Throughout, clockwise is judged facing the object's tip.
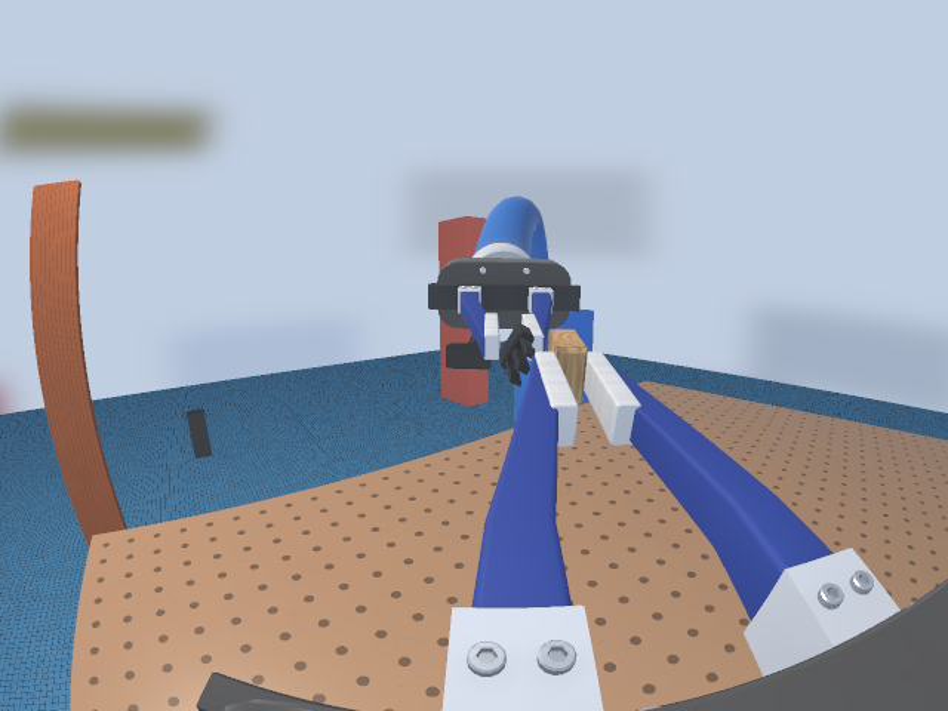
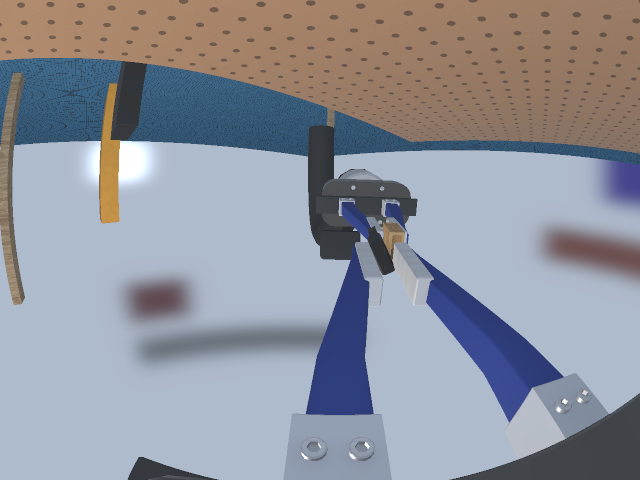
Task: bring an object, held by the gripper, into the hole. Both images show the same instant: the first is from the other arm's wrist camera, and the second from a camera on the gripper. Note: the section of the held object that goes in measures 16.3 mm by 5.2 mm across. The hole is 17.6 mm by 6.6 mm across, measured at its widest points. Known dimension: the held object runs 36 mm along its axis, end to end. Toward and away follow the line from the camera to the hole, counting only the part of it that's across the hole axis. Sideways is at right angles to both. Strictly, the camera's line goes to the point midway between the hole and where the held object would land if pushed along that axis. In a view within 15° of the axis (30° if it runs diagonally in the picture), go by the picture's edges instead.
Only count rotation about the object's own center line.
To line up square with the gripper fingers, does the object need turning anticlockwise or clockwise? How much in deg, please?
anticlockwise, 28 degrees
